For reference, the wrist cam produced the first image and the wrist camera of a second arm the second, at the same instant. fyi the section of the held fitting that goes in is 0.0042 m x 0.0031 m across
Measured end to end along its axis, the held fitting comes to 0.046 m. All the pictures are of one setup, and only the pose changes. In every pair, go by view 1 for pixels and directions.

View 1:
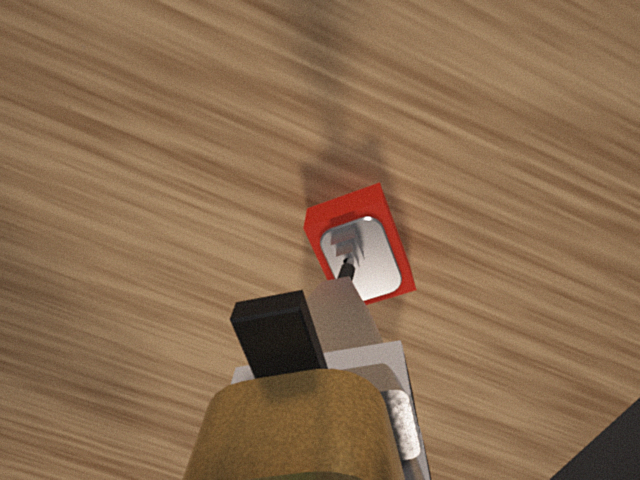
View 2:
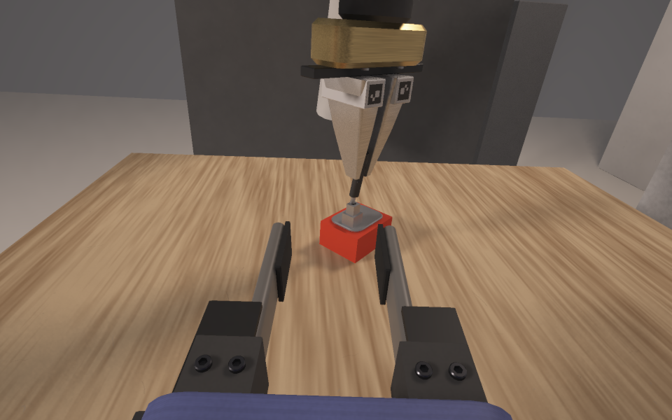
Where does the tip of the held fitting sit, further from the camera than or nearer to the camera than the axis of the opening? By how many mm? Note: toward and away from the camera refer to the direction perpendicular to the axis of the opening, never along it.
0.5 mm nearer

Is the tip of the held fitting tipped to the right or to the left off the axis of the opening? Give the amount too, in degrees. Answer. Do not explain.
10 degrees right

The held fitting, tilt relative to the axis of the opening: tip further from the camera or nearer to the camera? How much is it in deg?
0 degrees

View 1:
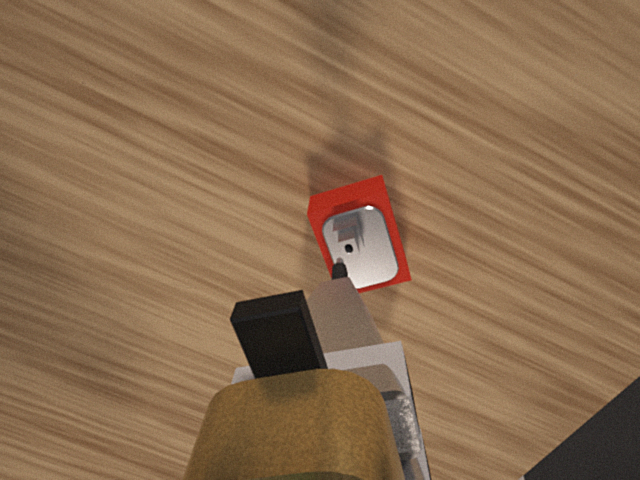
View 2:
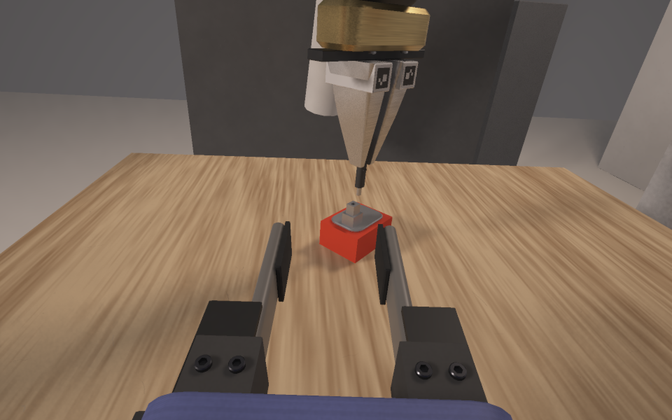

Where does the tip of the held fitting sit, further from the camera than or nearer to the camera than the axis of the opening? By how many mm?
1.2 mm further

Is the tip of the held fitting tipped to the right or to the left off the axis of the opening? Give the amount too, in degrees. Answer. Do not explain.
0 degrees

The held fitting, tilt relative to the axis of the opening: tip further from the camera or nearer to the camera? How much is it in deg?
0 degrees

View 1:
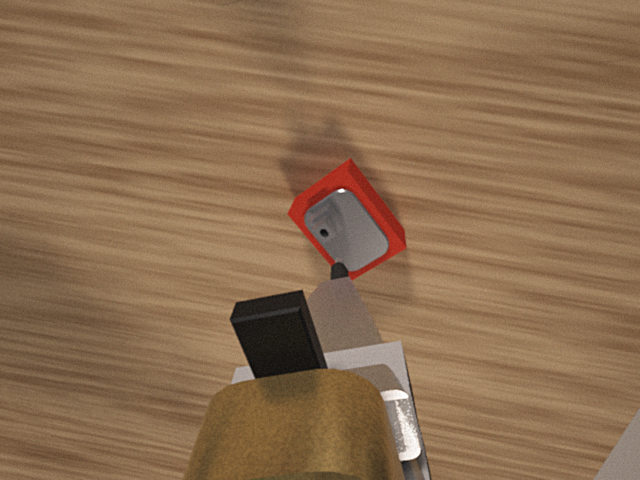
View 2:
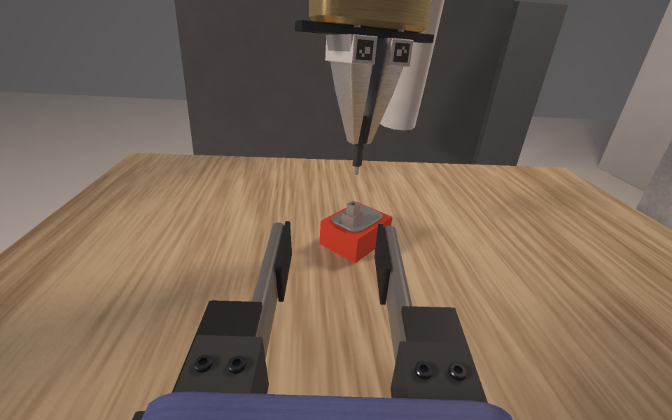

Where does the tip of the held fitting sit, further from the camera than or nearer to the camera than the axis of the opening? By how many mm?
0.8 mm further

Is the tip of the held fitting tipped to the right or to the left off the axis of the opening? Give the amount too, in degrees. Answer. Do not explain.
4 degrees left

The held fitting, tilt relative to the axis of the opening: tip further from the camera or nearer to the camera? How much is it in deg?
0 degrees
